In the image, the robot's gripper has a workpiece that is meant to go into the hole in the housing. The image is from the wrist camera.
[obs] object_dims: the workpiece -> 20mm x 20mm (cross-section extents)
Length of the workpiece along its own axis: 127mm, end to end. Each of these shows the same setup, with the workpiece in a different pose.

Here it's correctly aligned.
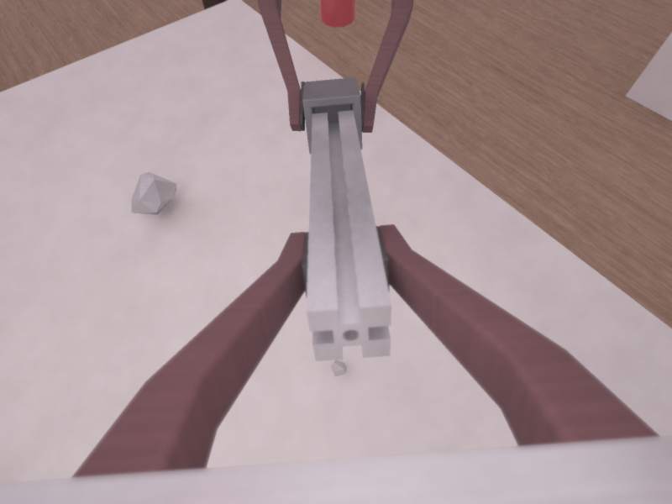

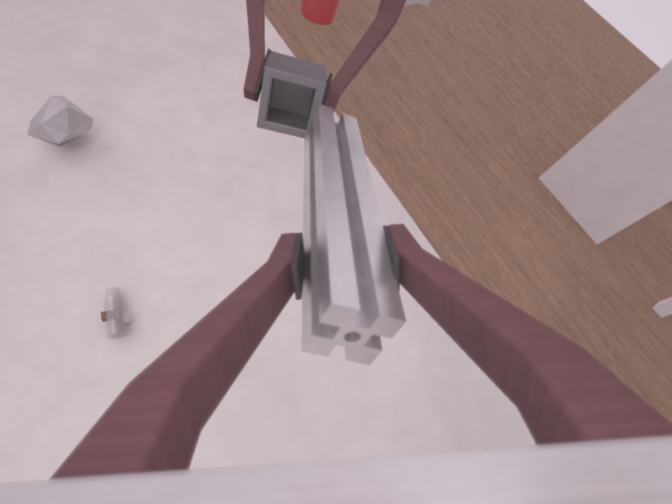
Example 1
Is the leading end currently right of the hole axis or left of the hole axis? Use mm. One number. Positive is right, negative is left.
+19.8

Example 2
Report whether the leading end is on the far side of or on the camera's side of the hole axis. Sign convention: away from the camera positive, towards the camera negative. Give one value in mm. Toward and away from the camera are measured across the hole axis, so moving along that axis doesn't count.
+9.9

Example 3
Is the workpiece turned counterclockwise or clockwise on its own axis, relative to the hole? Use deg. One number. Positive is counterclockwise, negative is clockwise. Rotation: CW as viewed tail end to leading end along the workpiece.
-8

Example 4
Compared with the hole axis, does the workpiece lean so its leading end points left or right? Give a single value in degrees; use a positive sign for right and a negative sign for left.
-1

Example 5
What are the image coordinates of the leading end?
(329, 129)

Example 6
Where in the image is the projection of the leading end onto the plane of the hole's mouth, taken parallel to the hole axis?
(329, 128)

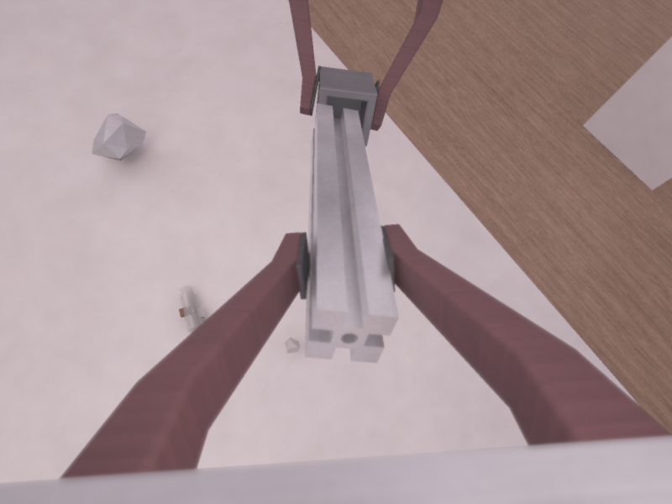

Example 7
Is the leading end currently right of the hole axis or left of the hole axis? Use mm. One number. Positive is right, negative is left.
-5.8

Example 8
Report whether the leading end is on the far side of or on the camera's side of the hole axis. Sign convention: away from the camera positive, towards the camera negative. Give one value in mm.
-1.5

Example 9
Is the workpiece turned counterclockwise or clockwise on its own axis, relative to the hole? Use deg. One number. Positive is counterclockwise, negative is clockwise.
-4

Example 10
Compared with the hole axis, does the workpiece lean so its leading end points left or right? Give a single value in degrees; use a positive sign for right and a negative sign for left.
-1

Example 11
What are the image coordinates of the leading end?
(333, 126)

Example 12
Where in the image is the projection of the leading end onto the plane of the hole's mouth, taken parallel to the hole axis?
(333, 117)

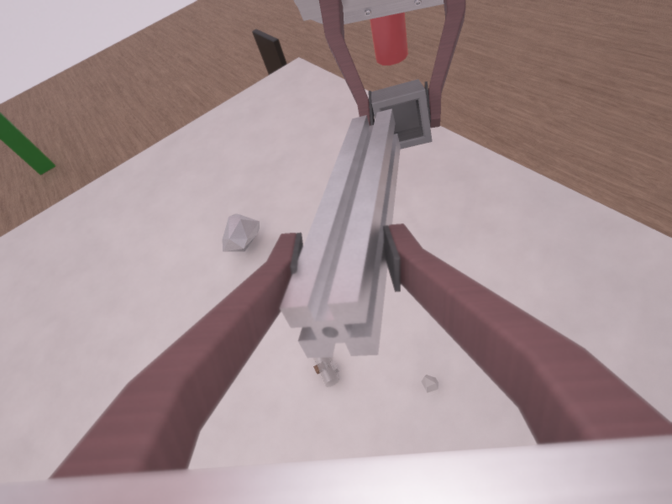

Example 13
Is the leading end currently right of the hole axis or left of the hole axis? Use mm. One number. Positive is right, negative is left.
-14.2

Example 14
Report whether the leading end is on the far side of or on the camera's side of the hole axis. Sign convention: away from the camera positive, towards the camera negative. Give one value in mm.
-5.6

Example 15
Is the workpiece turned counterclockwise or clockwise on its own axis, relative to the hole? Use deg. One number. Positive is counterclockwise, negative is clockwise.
+2

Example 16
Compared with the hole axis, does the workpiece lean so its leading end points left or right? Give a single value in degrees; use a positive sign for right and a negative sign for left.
+8

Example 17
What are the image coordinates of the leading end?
(376, 133)

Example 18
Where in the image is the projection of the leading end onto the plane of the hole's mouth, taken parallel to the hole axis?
(375, 119)

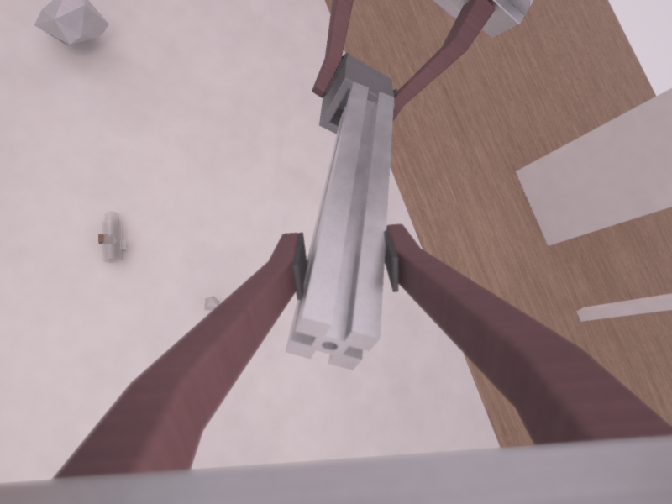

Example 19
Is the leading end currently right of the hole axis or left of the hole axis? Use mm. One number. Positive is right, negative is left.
+5.1

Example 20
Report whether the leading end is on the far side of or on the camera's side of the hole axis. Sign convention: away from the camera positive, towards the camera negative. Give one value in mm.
-9.7

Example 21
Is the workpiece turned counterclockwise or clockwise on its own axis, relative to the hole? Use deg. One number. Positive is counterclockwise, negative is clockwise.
+10

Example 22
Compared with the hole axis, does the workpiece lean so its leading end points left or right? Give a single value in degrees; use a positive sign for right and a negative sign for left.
+5

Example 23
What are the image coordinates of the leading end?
(366, 108)

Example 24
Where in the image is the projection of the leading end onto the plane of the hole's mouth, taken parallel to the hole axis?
(366, 97)

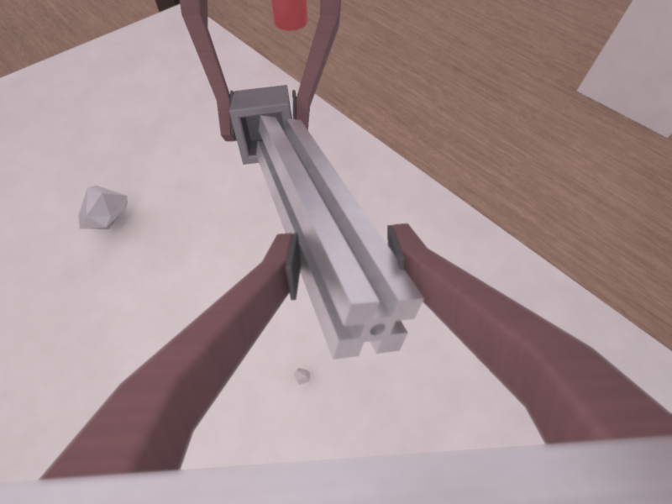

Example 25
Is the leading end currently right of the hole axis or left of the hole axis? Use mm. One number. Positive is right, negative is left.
+6.7

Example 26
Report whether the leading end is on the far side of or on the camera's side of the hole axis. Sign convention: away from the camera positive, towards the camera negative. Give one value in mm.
-1.6

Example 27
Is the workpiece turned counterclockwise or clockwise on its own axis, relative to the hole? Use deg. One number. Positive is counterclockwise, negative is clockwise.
-17

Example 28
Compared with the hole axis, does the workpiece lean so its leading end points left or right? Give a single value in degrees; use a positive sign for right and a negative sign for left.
-11

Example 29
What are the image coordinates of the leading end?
(278, 137)

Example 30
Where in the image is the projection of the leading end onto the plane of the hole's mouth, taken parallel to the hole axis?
(278, 133)

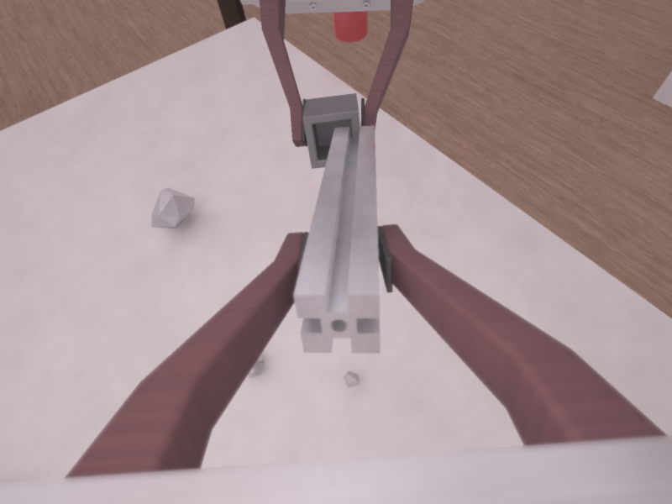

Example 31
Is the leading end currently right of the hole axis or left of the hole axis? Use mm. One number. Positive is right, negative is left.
+11.2

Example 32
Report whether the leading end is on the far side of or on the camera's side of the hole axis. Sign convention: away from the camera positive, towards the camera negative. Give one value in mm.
0.0

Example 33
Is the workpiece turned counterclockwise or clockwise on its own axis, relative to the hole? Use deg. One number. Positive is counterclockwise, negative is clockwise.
-2

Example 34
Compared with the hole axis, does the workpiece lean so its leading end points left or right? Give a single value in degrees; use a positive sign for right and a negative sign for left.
+4

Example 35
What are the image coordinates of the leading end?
(355, 146)

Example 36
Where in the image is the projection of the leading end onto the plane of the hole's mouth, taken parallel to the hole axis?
(355, 140)

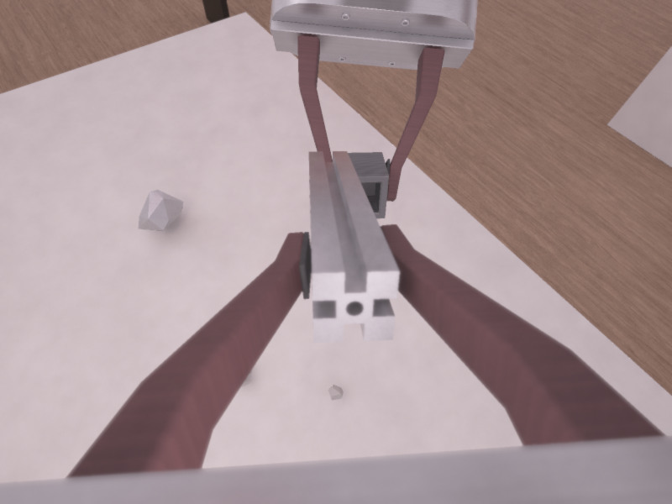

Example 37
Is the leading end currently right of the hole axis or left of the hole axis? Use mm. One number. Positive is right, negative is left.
-17.3

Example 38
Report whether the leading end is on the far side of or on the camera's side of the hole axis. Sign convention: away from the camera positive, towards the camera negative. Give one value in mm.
-23.7

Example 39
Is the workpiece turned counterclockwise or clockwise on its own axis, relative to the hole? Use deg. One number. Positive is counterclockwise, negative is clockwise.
-2

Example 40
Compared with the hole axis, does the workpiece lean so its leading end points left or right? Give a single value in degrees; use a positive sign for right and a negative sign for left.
-3

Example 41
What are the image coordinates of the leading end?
(327, 170)

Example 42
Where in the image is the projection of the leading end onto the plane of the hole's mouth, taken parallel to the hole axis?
(327, 165)
